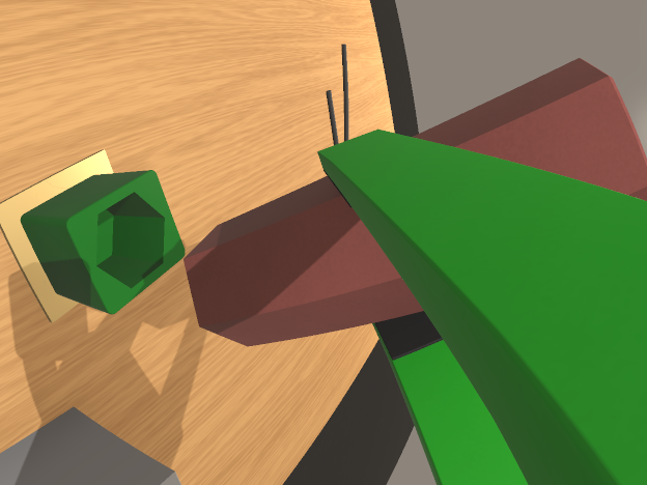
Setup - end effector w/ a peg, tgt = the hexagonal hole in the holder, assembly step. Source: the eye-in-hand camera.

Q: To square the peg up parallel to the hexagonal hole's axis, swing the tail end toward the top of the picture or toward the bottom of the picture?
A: down

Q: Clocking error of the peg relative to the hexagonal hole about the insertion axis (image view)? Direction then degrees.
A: CCW 2 deg

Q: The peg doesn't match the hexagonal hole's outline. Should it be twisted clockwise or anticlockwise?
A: clockwise

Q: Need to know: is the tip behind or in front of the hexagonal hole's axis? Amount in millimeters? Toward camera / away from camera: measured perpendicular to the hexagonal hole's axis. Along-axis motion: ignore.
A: in front, 12.6 mm

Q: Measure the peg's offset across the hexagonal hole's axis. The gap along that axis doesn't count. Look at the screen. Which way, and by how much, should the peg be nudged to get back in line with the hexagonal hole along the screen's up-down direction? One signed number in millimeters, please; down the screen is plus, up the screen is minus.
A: -12.4 mm

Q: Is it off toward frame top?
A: No

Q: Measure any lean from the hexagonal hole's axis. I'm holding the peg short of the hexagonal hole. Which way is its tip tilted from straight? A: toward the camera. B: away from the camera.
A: B

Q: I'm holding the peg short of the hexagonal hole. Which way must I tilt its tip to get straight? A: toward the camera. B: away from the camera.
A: A
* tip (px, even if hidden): [230, 285]
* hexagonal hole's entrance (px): [132, 240]
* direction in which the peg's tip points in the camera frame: [-0.72, 0.35, 0.60]
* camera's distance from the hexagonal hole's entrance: 20.3 cm
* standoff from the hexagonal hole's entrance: 72.7 mm
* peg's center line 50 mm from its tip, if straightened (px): [374, 304]
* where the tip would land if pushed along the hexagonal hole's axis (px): [107, 263]
